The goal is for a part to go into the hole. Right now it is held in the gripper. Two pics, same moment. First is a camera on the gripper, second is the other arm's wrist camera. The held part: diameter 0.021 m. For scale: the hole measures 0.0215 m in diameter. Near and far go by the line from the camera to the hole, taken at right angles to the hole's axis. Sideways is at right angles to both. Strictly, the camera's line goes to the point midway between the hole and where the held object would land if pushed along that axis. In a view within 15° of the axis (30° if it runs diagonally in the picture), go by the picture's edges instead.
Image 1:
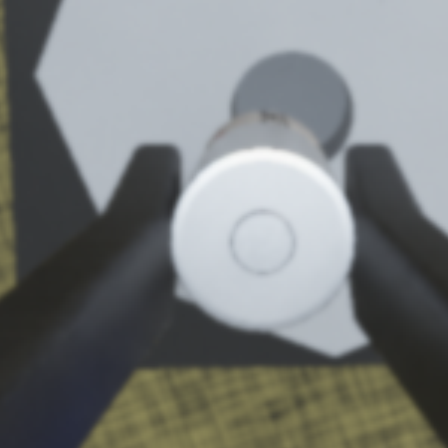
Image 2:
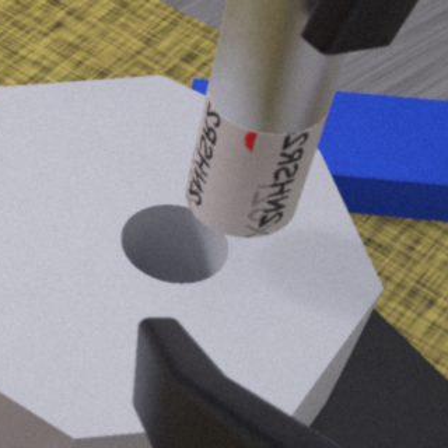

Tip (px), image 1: (262, 174)
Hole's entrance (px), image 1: (292, 113)
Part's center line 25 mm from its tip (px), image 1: (262, 193)
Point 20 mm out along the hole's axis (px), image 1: (293, 125)
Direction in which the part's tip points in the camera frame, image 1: [0.00, -0.12, 0.99]
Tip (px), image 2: (240, 198)
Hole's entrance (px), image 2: (174, 243)
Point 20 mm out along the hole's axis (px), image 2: (194, 170)
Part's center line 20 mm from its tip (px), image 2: (262, 119)
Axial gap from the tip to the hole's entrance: 12.7 mm
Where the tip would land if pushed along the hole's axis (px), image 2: (225, 243)
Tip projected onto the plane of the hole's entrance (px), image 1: (263, 164)
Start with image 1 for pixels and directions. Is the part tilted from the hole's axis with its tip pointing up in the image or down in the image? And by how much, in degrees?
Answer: 2° down
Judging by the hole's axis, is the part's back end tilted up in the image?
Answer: Yes
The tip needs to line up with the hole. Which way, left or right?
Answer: Right
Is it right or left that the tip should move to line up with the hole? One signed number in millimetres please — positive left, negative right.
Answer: -4.9
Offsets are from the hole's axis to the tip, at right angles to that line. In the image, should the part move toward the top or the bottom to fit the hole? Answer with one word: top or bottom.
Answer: top
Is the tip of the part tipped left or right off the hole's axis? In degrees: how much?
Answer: 1° left
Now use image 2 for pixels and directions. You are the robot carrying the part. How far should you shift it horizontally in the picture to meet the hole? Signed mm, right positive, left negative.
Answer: -9.6 mm
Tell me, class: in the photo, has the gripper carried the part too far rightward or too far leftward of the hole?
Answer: It has carried it too far rightward.
